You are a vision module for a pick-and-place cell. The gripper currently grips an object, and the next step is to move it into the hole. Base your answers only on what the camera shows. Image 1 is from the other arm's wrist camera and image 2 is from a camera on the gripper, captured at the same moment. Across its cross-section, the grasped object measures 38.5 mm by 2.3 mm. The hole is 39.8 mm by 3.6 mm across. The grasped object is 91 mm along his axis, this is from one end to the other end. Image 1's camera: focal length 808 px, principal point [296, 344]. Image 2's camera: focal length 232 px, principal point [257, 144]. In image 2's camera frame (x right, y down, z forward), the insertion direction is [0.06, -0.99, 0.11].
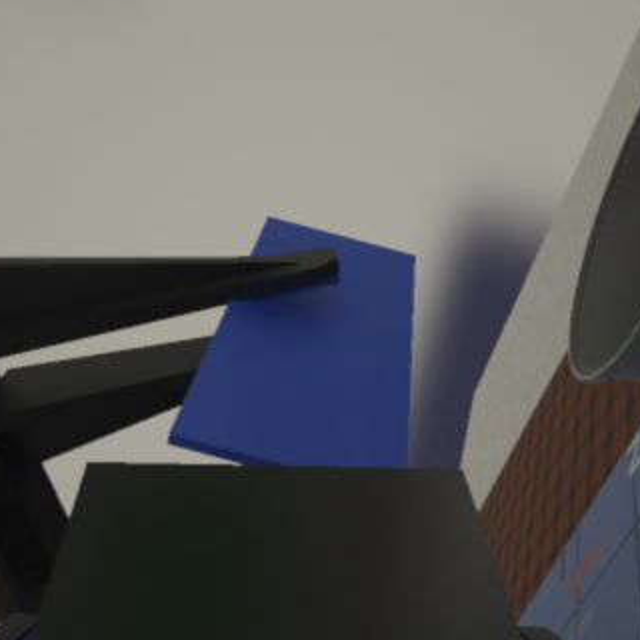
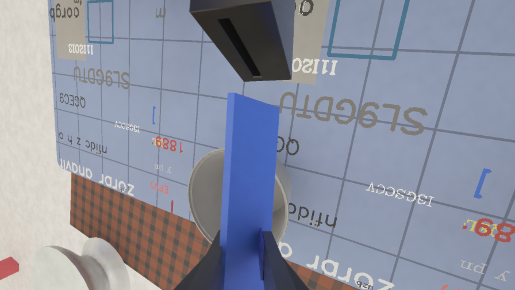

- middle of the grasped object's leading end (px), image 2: [259, 101]
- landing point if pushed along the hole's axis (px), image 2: [261, 56]
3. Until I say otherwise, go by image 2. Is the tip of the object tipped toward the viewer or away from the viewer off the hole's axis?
toward
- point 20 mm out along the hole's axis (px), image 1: [273, 426]
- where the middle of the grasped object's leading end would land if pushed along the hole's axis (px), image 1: [288, 546]
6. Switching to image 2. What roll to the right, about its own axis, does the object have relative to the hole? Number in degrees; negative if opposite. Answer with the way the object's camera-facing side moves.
-10
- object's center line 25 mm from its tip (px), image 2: [254, 170]
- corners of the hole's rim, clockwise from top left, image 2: [216, 21], [228, 19], [261, 77], [253, 77]
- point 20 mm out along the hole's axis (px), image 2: [240, 108]
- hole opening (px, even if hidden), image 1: [275, 510]
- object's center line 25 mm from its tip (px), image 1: [306, 383]
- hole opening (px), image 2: [243, 55]
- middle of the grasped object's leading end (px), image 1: [285, 471]
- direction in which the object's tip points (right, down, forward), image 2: [0.06, -1.00, -0.07]
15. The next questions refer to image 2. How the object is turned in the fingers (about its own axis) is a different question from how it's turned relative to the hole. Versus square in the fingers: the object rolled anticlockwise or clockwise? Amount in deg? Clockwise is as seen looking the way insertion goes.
27° anticlockwise
